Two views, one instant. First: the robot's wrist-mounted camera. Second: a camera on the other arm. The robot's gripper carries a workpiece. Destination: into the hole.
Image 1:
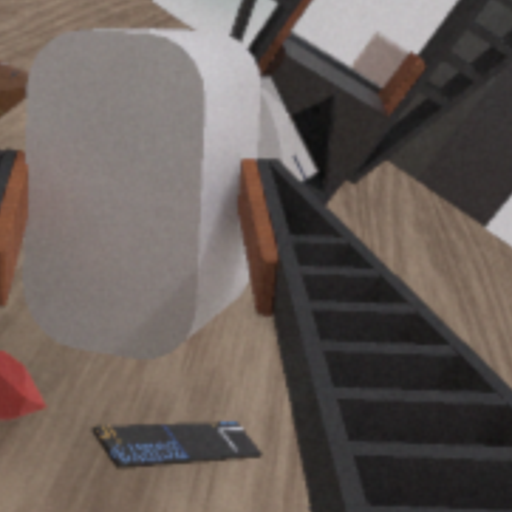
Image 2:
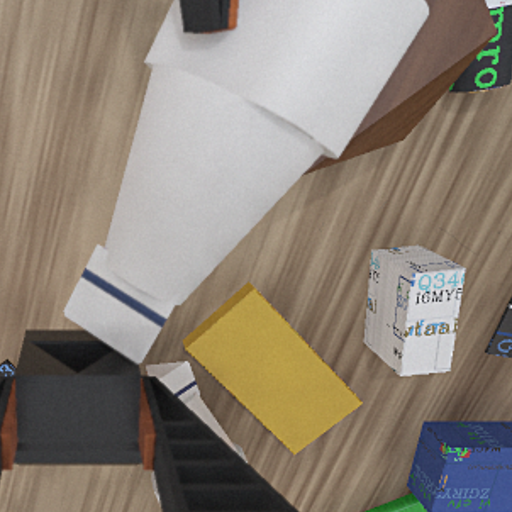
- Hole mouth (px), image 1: (298, 145)
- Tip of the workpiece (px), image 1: (267, 136)
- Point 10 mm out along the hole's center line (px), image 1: (304, 161)
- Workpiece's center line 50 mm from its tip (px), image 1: (194, 164)
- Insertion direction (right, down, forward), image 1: [0.02, -0.38, 0.93]
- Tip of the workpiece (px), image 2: (110, 336)
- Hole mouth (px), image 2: (77, 350)
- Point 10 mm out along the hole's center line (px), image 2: (77, 313)
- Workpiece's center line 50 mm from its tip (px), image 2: (212, 150)
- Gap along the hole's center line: 3.4 mm
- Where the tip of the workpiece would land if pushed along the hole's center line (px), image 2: (110, 349)
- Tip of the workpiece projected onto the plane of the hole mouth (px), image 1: (266, 131)

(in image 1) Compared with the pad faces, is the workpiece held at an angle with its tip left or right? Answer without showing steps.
Right

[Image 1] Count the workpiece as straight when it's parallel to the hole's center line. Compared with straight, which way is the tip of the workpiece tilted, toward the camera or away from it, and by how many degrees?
Away from the camera, 21.5°

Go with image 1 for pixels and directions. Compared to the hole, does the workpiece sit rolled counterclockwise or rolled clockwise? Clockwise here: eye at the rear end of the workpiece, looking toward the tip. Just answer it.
Counterclockwise

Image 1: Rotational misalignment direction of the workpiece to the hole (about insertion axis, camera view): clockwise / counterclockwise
counterclockwise

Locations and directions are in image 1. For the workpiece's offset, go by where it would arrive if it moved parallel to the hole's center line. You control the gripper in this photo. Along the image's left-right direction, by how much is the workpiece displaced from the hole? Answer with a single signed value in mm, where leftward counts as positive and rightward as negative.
+6.0 mm

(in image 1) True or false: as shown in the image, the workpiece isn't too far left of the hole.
False

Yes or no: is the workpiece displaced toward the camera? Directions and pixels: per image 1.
Yes

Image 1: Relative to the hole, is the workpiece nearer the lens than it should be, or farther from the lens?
Nearer

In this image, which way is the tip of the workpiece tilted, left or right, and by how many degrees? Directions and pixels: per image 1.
Right, 15.8 degrees
